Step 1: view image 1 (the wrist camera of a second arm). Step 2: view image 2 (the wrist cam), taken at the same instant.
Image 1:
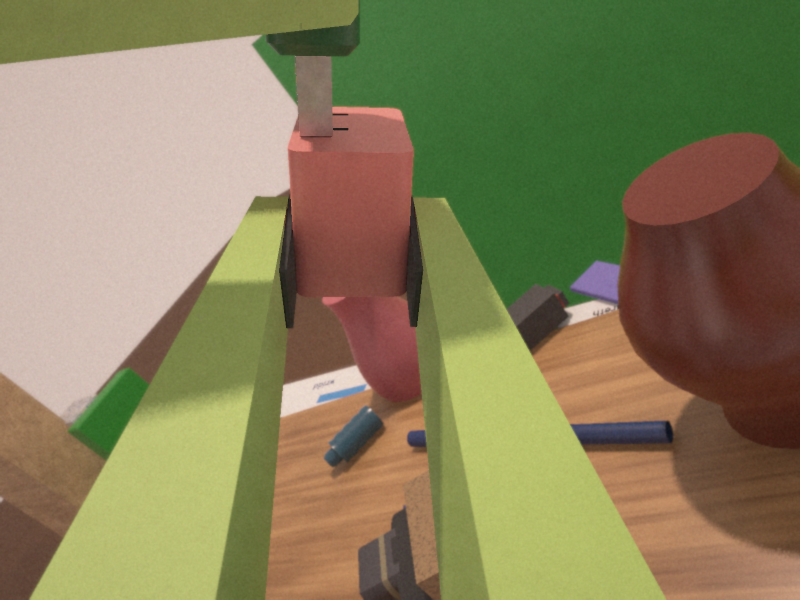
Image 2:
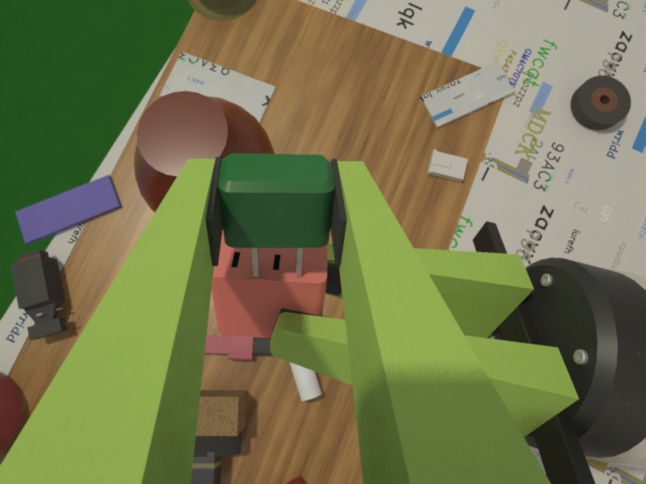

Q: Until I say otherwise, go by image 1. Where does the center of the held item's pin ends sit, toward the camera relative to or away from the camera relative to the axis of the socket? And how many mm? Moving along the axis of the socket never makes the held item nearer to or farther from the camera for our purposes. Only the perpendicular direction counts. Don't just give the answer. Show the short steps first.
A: Image 1: tip at [314, 128], socket at [332, 121]
Image 2: tip at [277, 269], socket at [256, 260]
Let g be the gap along the axis, d the offset away from image 1's camera, and s the offset to the right in image 1
s ≈ -3.6 mm
In image 1 it looks -1.4 mm out along the axis: 0.97 g + 0.23 d = -1.4
In image 2 it looks 6.2 mm across the axis (right is positive): -0.99 d + 0.11 s = 6.2
Solving: g = 0.1 mm, d = -6.7 mm
So: 6.7 mm toward
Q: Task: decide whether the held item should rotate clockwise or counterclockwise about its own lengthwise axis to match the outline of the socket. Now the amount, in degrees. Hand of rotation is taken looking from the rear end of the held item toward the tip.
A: 5° clockwise
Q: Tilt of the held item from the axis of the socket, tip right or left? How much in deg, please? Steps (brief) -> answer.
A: Tip at [314, 128]
10 mm back along its center line: [312, 75]
If it were straight, that would be at [312, 75]
The difference has a component of 0.0 px left
At about 5.27 px/mm, that's 0.0 / 5.27 = 0.0 mm
Its rear end leans asin(0.0 / 10) = 0° that way
So: 0°
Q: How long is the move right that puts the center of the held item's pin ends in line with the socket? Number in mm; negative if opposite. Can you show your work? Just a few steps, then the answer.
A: Tip at [314, 128], socket at [332, 121]
Gap along the axis ≈ 0.1 mm
Pushed straight in, it lands at [314, 129]
Its miss has a component of 17.8 px left
Scale that way ≈ 4.89 px/mm
Offset = 17.8 / 4.89 = 3.6 mm
So: 3.6
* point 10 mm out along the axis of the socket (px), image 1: [331, 70]
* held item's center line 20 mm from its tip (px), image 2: [277, 220]
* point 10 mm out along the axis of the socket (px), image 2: [255, 237]
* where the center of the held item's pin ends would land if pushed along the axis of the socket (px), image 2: [277, 270]
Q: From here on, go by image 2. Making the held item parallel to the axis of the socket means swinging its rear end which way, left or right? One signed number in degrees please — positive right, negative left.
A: 0
